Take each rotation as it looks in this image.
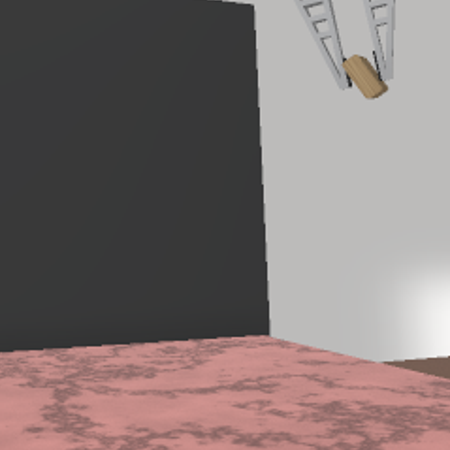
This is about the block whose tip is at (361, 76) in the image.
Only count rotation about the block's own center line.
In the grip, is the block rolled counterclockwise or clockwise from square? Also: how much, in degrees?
23° counterclockwise
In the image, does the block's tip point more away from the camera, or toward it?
toward
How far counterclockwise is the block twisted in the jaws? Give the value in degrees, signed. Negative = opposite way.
23
